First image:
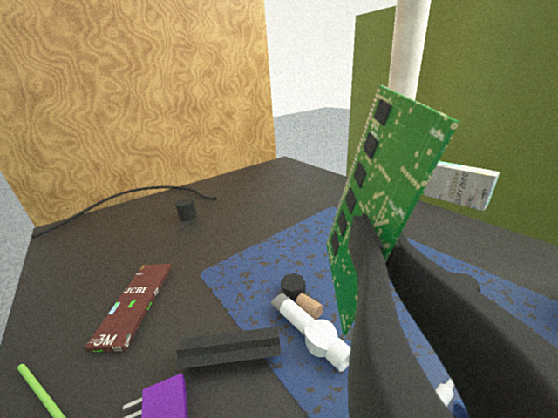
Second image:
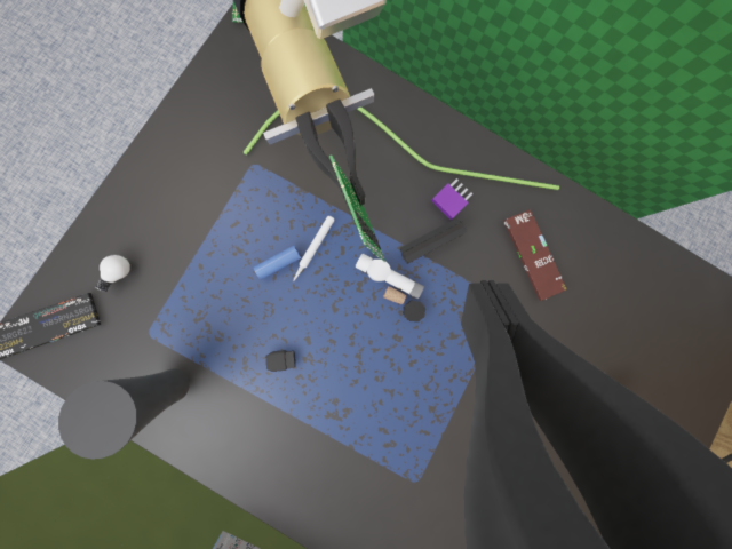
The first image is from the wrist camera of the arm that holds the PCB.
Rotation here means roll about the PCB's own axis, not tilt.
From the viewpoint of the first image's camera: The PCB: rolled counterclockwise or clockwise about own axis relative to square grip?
Clockwise
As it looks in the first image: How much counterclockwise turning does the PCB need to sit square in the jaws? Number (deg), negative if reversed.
9
